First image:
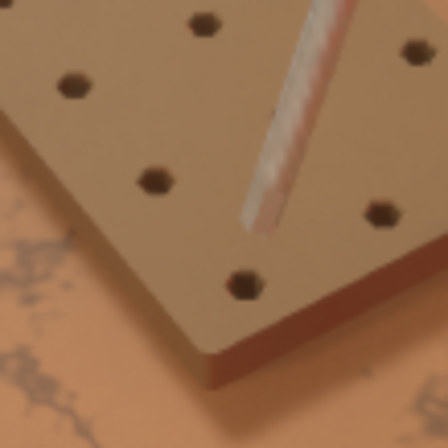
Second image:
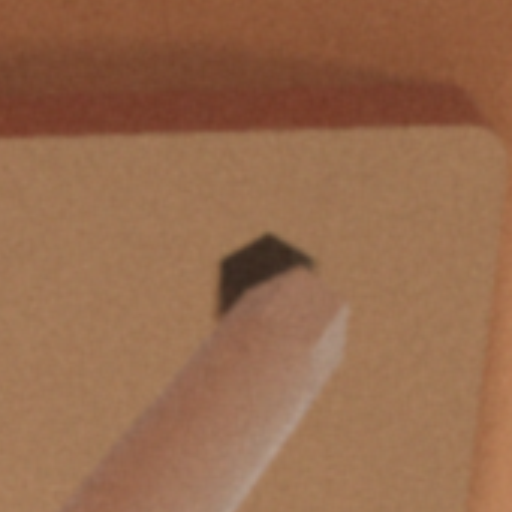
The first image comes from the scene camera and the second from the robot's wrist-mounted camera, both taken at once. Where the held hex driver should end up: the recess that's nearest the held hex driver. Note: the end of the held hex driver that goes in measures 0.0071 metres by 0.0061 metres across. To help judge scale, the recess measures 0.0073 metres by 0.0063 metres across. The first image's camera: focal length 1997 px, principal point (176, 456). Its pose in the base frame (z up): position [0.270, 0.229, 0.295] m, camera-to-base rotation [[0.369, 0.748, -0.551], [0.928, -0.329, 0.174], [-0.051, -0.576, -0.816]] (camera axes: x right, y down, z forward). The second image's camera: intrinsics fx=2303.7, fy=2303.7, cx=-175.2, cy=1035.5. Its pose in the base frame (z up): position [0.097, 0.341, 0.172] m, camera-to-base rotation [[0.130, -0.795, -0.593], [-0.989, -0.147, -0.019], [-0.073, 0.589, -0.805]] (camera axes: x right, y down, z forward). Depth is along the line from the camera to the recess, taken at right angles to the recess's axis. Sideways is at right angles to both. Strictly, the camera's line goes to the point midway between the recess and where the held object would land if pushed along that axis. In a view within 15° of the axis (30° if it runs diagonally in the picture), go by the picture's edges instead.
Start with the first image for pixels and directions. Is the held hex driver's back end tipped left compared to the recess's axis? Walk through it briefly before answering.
Tip at (258, 225)
30 mm back along its center line: (306, 85)
If it were straight, that would be at (255, 101)
The difference has a component of 52.8 px right
At about 6.11 px/mm, that's 52.8 / 6.11 = 8.6 mm
Its back end leans asin(8.6 / 30) = 17° that way, so its tip points left
Answer: No
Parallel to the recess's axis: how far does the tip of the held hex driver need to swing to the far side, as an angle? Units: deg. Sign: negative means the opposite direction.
10
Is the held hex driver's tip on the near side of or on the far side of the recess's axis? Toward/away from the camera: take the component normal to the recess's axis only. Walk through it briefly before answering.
The first image: tip at (258, 225), recess at (246, 284)
The second image: tip at (297, 322), recess at (265, 287)
Let g be the gap along the axis, d the offset away from the first image's camera, and s the offset to the right in the first image
s ≈ 2.5 mm
In the first image it looks 10.3 mm out along the axis: 0.64 g + 0.77 d = 10.3
In the second image it looks 1.3 mm across the axis (right is positive): -0.75 d - 0.66 s = 1.3
Solving: g = 20.8 mm, d = -3.9 mm
Answer: Near side
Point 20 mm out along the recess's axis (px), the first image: (243, 211)
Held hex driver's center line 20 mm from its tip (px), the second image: (204, 440)
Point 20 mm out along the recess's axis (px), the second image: (291, 392)
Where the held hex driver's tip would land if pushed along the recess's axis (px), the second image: (269, 218)
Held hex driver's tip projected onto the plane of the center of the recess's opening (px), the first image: (260, 300)
